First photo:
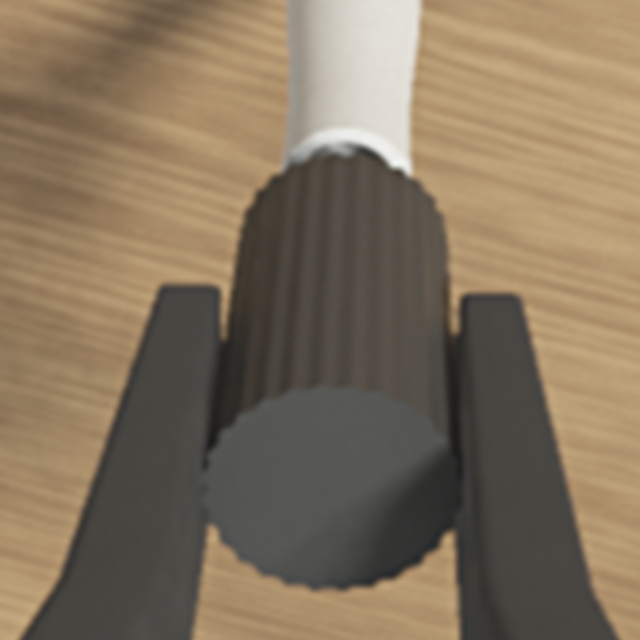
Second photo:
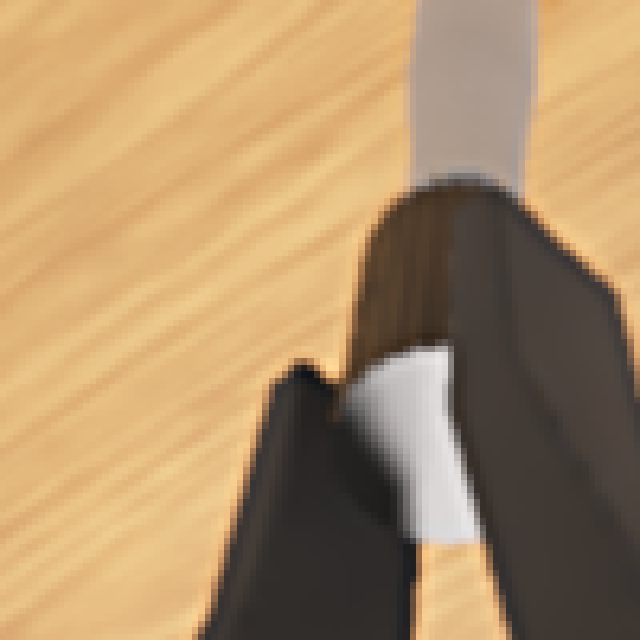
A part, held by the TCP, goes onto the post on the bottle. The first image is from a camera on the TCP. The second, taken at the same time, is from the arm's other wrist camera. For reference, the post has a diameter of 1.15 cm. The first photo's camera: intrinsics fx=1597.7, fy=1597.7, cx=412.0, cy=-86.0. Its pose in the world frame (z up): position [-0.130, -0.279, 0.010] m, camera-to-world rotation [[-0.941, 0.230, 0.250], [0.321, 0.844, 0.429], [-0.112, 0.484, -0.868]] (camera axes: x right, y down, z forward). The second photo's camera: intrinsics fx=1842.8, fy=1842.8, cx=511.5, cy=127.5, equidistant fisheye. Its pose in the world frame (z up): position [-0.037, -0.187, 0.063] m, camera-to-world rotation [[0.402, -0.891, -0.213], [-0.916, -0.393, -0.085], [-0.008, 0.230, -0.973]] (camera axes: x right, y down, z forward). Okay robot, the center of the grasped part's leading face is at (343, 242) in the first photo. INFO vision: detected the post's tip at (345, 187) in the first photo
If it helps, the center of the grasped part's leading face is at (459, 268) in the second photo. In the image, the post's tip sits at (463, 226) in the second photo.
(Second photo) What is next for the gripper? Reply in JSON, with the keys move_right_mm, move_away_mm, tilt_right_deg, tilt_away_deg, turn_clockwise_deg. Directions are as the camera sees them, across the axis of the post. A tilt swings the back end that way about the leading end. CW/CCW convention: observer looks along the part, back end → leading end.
{"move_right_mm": 0.2, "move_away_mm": 0.0, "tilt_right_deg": 0, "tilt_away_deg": 0, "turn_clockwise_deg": 0}
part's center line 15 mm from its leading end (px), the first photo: (338, 357)
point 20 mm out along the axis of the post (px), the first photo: (338, 327)
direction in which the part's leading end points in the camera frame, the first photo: [-0.01, -0.38, 0.93]
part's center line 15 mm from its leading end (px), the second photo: (453, 353)
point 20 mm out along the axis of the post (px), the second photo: (457, 334)
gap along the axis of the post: 8 mm
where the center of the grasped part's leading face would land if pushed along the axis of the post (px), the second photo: (461, 225)
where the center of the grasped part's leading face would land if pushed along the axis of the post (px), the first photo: (345, 188)
